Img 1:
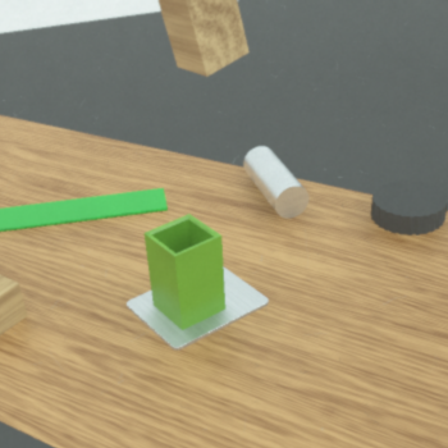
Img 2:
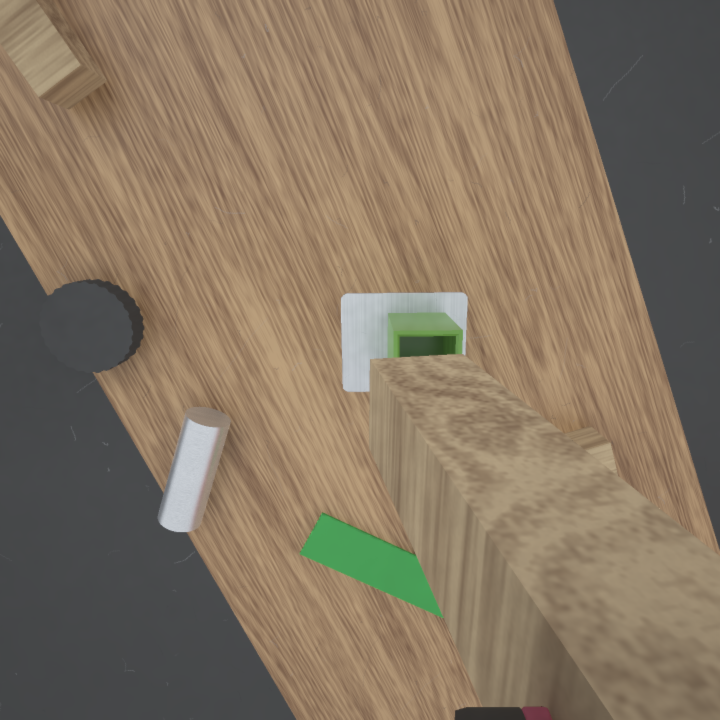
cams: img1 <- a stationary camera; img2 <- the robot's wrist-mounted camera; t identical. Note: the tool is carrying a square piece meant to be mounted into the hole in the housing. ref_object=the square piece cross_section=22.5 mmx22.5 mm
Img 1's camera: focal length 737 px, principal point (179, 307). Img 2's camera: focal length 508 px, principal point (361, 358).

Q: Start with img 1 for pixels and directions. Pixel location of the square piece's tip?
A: (212, 59)
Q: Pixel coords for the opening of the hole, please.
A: (182, 234)
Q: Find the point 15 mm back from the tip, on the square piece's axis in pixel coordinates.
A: (203, 25)
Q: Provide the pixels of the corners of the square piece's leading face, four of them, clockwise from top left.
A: (177, 66), (218, 43), (248, 52), (207, 76)
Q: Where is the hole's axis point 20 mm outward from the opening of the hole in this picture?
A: (179, 199)
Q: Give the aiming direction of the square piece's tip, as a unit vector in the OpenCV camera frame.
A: [0.28, 0.73, 0.62]
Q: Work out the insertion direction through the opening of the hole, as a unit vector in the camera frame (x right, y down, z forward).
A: [0.08, 0.79, 0.61]
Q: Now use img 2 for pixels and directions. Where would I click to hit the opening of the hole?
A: (427, 364)
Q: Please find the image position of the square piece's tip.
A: (415, 401)
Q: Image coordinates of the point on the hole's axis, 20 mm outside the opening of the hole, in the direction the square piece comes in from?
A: (434, 377)
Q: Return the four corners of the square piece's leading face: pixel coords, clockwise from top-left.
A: (369, 358), (462, 353), (456, 439), (368, 447)
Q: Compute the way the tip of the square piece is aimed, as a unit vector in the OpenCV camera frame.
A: [-0.19, -0.31, 0.93]
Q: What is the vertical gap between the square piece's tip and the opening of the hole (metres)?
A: 0.088
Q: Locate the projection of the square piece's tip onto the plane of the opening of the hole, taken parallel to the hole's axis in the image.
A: (393, 330)
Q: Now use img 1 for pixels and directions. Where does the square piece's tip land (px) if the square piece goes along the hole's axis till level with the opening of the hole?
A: (222, 235)
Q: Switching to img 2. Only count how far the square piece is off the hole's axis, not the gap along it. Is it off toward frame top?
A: Yes
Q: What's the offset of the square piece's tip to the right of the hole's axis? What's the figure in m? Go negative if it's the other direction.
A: -0.014
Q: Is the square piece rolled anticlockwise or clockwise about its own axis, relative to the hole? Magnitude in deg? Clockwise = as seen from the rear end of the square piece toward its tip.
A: 1 degree clockwise
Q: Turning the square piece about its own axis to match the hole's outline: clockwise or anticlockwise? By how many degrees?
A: 1 degree anticlockwise
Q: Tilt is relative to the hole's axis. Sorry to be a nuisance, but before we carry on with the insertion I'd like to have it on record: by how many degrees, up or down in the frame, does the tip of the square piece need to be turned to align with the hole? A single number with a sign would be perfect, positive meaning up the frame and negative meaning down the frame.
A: -4°
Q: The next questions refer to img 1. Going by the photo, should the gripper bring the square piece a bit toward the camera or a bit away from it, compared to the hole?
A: A bit away from the camera, 4 mm.
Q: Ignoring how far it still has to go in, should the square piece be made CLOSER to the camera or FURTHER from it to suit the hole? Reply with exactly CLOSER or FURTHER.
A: FURTHER
